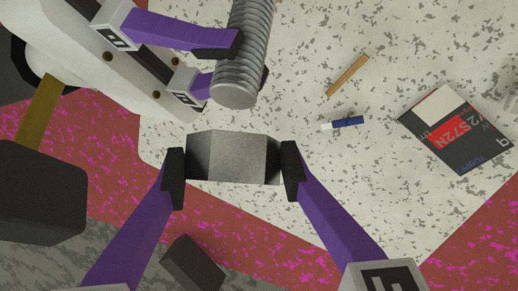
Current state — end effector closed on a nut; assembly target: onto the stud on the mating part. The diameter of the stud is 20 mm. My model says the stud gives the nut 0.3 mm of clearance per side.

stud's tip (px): [232, 98]
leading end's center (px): [235, 138]
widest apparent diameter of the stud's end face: 46 px
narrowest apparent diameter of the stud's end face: 22 px
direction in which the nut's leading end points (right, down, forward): [0.07, -0.99, 0.14]
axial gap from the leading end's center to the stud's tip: 16 mm
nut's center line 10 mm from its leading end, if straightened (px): [230, 162]
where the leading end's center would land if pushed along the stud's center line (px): [243, 102]

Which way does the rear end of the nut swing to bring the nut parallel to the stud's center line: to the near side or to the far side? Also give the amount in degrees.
near side, 13 degrees

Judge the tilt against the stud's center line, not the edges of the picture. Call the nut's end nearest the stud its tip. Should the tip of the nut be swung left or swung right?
It should be swung right.

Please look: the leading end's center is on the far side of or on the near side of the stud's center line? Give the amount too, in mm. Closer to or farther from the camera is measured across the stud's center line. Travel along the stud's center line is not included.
far side, 1 mm
